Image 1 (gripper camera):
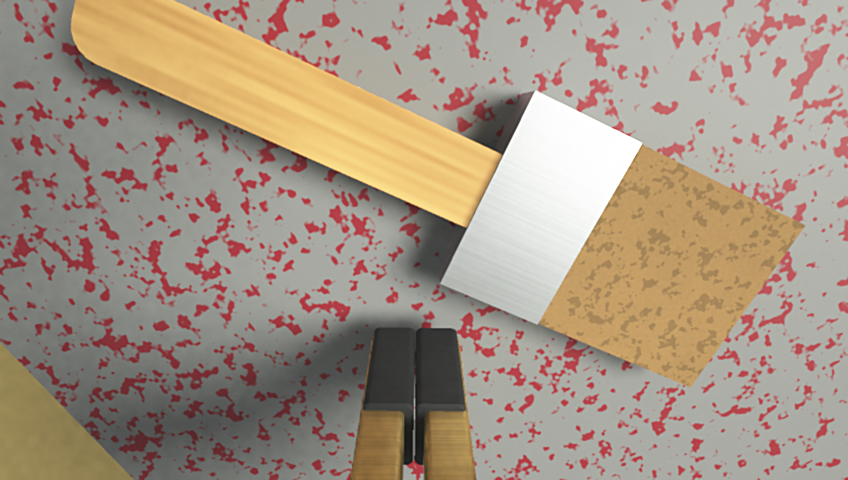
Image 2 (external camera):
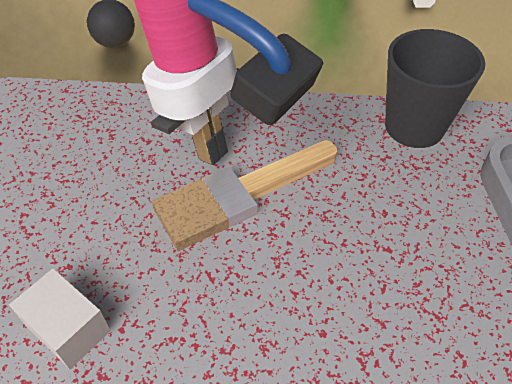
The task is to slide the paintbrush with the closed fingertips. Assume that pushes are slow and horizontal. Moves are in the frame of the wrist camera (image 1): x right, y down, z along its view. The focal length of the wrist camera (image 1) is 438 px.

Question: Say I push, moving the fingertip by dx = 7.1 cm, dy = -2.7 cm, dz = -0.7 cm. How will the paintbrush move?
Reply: It slides, and turns counterclockwise by about 25° (seen from above).

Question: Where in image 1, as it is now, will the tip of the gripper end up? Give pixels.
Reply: [701, 253]

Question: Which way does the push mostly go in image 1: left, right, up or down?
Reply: right

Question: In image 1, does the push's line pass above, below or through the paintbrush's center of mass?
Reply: Below it
